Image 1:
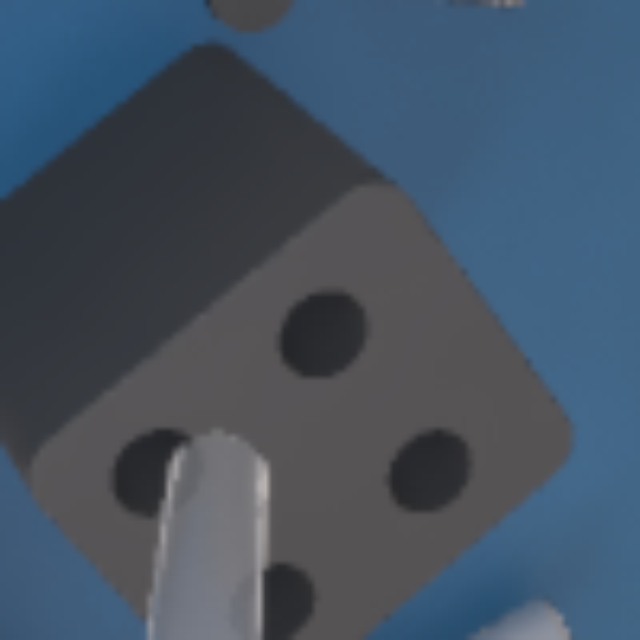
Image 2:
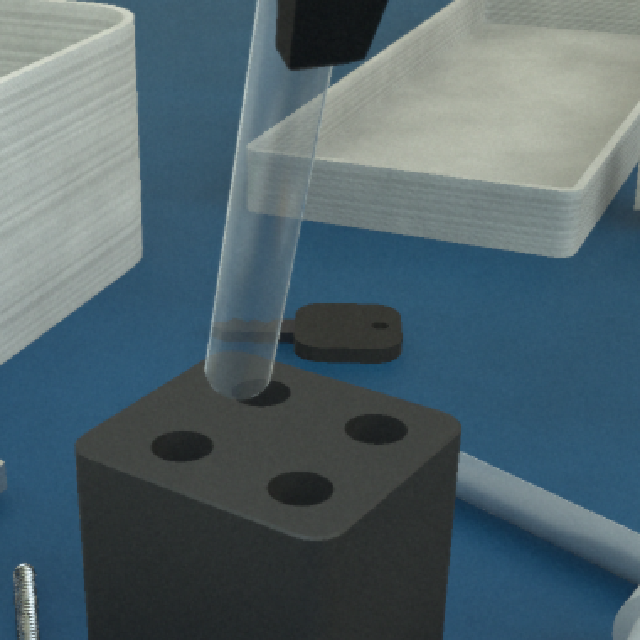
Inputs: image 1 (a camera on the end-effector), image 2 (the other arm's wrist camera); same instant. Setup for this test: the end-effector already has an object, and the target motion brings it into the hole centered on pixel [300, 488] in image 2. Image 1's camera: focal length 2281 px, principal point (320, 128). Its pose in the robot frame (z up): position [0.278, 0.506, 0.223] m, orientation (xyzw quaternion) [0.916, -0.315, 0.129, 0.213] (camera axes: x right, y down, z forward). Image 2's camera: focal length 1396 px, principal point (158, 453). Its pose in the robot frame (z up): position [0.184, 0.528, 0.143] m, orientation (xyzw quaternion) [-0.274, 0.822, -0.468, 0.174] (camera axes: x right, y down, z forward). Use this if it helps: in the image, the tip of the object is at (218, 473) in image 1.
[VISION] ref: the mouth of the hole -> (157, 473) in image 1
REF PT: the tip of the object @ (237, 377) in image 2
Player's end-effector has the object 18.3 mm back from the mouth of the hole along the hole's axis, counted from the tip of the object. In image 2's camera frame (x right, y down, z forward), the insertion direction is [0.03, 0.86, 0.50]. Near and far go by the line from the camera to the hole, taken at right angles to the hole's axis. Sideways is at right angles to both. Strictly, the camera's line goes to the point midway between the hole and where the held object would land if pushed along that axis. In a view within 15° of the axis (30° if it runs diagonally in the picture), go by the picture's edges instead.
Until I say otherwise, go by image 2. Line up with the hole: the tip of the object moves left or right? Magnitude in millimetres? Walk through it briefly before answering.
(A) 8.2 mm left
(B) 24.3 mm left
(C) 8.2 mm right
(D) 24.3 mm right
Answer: Tip at (237, 377), hole at (300, 488)
Gap along the axis ≈ 18.3 mm
Pushed straight in, it lands at (237, 502)
Its miss has a component of 63.1 px left
Scale that way ≈ 7.67 px/mm
Offset = 63.1 / 7.67 = 8.2 mm
=> C
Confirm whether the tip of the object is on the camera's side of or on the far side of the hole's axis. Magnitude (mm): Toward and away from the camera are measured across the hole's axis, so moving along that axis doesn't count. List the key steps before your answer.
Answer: Image 2: tip at (237, 377), hole at (300, 488)
Image 1: tip at (218, 473), hole at (157, 473)
Let g be the gap along the axis, d the offset away from image 2's camera, and s the offset to the right in image 2
s ≈ -8.2 mm
In image 2 it looks 13.5 mm out along the axis: 0.85 g + 0.52 d + 0.01 s = 13.5
In image 1 it looks 4.0 mm across the axis (right is positive): 0.62 d - 0.78 s = 4.0
Solving: g = 18.3 mm, d = -3.9 mm
=> camera's side, 3.9 mm
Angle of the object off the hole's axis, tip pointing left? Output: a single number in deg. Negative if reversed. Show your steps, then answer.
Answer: Tip at (237, 377)
30 mm back along its center line: (269, 189)
If it were straight, that would be at (236, 139)
The difference has a component of 34.2 px right
At about 9.14 px/mm, that's 34.2 / 9.14 = 3.7 mm
Its rear end leans asin(3.7 / 30) = 7° that way, so its tip points left
=> 7
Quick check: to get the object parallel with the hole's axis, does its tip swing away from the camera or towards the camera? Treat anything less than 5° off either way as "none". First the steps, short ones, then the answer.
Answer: If it were straight, the object would be seen about 63° from end-on
It's seen about 43° from end-on
Its rear end leans 63 - 43 = 20° towards the camera, so its tip points away from the camera
=> towards
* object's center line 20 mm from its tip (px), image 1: (207, 598)
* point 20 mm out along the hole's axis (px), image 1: (232, 579)
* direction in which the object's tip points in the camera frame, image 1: [0.00, -0.32, 0.95]
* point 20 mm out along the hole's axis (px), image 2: (303, 351)
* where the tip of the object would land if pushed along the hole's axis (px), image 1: (150, 383)
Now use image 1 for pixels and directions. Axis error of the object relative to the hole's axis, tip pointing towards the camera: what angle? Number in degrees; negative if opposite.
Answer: -12
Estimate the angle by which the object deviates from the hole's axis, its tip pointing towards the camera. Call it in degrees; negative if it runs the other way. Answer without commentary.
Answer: -12
